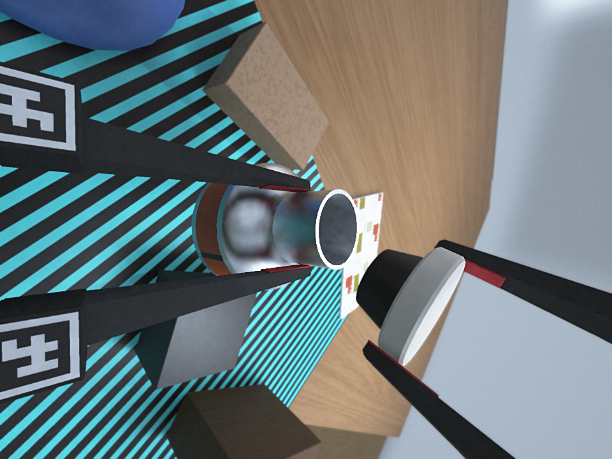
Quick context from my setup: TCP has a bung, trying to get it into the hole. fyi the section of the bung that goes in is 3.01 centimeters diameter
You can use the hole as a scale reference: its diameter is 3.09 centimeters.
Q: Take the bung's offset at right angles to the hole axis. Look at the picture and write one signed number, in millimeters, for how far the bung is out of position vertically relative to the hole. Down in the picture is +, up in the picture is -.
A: +17.9 mm

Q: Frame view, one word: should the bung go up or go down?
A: up

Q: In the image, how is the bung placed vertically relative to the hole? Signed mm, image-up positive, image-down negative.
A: -17.9 mm

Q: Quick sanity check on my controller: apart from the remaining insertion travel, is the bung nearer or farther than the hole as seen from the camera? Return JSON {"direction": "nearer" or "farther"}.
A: {"direction": "farther"}

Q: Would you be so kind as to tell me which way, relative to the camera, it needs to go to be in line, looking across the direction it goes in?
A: Toward the camera

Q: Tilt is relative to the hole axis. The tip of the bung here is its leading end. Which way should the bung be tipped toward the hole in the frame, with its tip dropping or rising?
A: dropping
